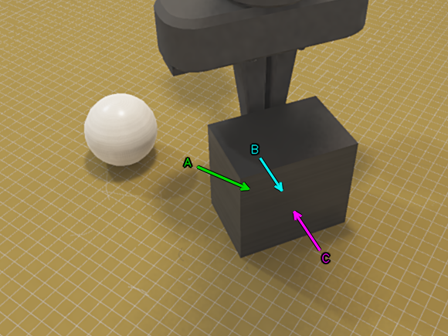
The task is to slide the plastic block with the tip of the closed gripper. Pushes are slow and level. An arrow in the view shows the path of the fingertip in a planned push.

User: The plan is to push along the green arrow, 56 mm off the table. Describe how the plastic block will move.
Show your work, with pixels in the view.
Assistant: The push goes from (198, 167) to (248, 188).
In the view, it goes mostly right.
The center of mass is at (278, 175). Projected to the push's height, it's at (280, 153).
The push's line passes below the center of mass.
Pushing right, below the center of mass, turns it counterclockwise.
Answer: It slides, and turns counterclockwise by about 25° (seen from above).
